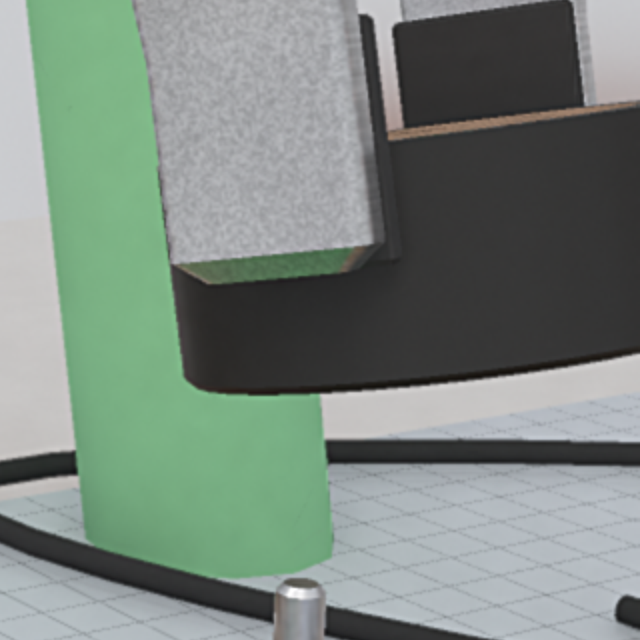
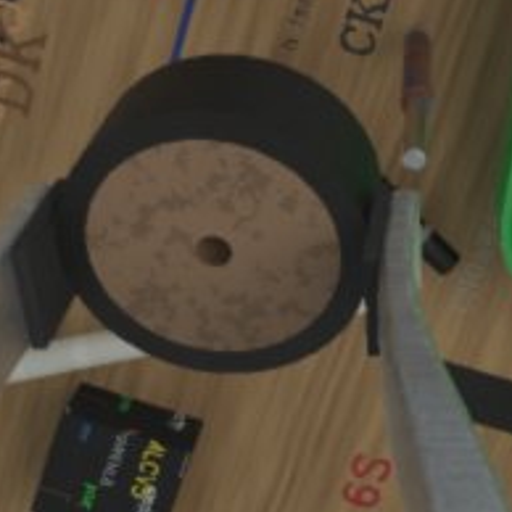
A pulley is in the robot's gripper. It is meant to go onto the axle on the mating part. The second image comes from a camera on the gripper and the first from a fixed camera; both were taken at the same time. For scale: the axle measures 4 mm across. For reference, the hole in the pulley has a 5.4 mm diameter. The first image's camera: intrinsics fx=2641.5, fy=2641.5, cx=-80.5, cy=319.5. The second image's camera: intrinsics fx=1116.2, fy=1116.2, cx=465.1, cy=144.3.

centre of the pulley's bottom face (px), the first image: [447, 354]
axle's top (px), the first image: [301, 583]
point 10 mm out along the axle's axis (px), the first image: [308, 462]
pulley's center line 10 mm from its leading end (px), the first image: [433, 240]
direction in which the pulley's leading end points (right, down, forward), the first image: [0.13, 0.99, 0.07]
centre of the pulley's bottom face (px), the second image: [240, 182]
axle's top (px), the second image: [414, 160]
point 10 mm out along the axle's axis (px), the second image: [413, 179]
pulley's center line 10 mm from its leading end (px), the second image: [227, 215]
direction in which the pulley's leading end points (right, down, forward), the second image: [0.02, -0.48, 0.88]
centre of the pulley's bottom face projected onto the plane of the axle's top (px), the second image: [253, 157]
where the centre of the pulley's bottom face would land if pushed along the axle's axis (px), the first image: [437, 501]
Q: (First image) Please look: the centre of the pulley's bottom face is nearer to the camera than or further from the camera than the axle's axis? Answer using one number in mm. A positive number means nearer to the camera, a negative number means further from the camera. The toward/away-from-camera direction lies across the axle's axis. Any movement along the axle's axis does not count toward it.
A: -25.5
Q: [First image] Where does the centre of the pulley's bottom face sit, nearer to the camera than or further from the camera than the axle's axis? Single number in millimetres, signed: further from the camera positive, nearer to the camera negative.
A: 25.5
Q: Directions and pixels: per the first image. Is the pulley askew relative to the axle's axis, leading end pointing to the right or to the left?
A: right
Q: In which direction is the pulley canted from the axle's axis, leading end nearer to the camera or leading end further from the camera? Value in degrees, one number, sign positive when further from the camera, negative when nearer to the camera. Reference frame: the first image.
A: -8
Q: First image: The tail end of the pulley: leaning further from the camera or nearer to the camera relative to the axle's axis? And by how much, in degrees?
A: 8° further
